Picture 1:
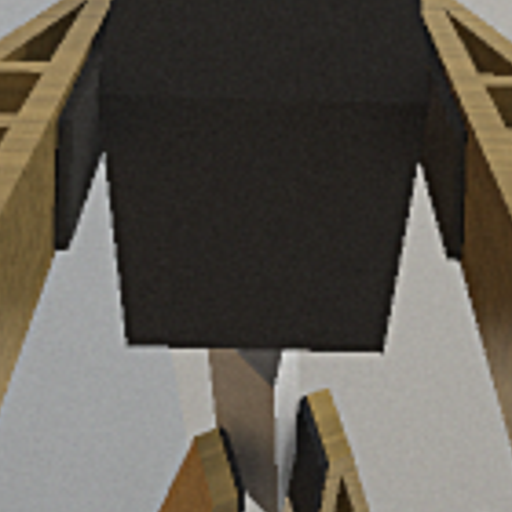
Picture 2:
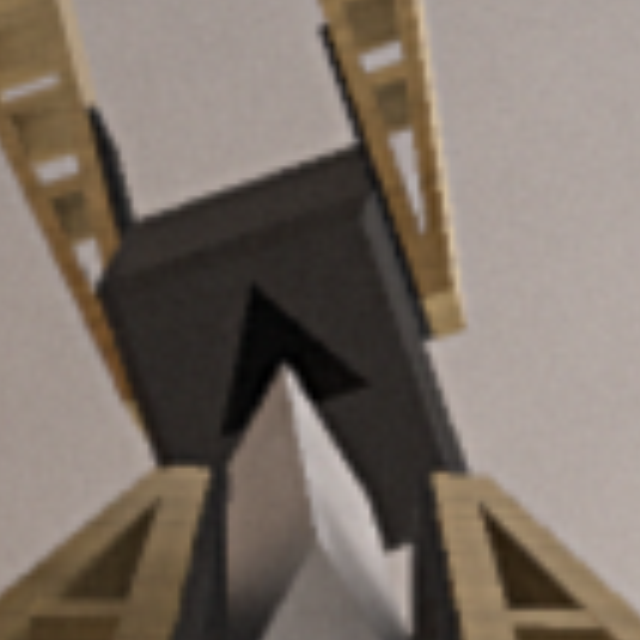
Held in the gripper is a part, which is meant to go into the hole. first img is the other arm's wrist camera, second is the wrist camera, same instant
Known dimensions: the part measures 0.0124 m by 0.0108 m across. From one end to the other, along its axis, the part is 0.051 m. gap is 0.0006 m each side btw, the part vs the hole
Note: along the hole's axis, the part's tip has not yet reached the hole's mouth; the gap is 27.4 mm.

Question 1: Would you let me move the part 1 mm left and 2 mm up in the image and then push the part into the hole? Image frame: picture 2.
Not yet. Swing the part's tail end 2 degrees left, pivoting on its tip. Turn it 18 degrees counterclockwise, as seen from its tail end. Then make that move, and slide it straight in.
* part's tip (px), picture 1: (258, 332)
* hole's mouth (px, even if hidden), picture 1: (261, 242)
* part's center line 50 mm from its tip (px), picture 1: (266, 474)
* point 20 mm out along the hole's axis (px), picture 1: (258, 320)
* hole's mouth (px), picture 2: (280, 368)
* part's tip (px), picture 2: (286, 457)
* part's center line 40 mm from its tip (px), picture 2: (310, 610)
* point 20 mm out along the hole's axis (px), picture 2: (279, 416)
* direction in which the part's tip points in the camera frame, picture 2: [-0.08, 0.02, 1.00]
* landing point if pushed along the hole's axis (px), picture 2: (287, 385)
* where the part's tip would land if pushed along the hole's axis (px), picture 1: (262, 228)
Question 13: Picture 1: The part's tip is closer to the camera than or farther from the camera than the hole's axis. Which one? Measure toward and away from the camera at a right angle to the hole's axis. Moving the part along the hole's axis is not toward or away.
farther
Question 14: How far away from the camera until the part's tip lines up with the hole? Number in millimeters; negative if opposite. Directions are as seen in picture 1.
-2
